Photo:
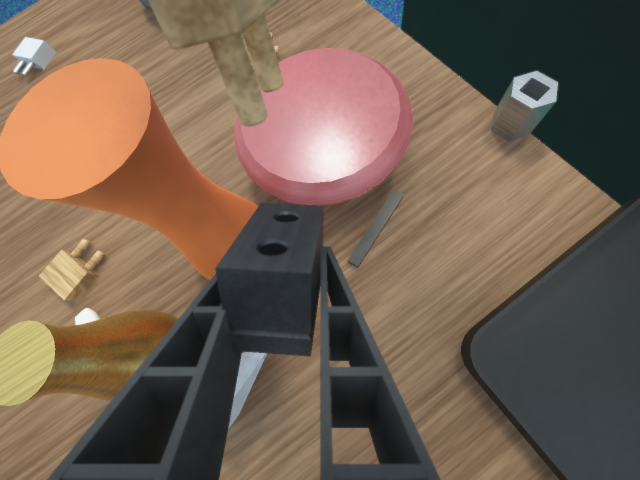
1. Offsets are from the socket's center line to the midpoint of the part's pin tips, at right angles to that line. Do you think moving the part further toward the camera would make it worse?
No
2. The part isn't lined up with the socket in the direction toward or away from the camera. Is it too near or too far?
Too far
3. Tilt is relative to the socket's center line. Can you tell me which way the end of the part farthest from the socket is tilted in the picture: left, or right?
Left
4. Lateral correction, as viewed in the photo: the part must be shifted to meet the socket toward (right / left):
Right
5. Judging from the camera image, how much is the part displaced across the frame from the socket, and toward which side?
2.1 mm toward the left
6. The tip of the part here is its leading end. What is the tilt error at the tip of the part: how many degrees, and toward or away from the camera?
14.4° away from the camera
